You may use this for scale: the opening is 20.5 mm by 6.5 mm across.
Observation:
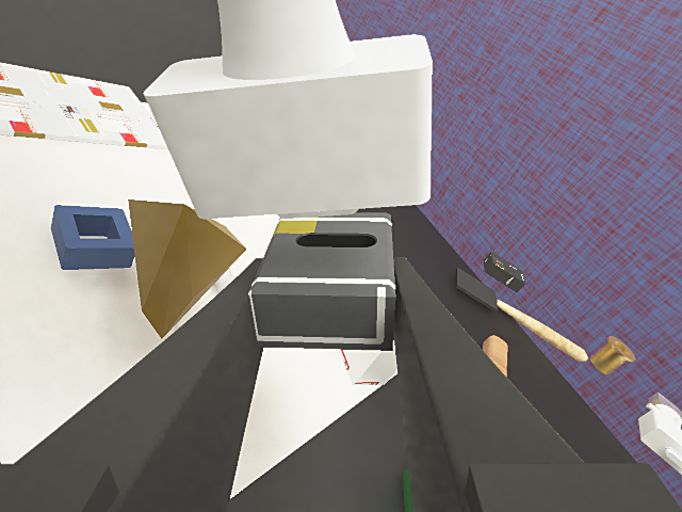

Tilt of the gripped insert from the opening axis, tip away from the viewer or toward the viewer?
away

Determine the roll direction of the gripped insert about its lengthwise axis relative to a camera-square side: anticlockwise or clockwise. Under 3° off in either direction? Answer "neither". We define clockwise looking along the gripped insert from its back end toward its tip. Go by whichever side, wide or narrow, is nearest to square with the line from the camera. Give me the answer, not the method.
clockwise

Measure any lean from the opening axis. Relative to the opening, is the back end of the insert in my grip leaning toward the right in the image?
No

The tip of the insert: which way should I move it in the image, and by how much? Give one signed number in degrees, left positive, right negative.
6°

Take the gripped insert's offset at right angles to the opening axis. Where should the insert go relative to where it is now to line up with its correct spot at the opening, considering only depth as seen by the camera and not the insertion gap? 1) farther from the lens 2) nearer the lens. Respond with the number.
1

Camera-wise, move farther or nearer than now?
Farther

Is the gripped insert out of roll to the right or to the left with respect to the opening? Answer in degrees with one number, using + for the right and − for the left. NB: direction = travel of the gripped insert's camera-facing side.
0

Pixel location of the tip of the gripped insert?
(318, 210)

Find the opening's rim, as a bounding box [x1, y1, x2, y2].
[297, 233, 375, 246]

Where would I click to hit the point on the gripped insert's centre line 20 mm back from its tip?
(300, 123)

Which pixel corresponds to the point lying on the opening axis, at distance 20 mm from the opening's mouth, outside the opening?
(333, 166)

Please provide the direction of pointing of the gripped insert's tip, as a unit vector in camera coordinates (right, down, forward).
[0.12, 0.73, 0.67]

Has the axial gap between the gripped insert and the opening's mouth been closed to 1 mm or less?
no

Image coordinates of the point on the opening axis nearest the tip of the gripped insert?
(334, 186)

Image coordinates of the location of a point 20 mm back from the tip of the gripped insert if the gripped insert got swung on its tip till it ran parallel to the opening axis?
(312, 115)

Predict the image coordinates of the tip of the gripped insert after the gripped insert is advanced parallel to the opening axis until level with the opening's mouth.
(321, 267)
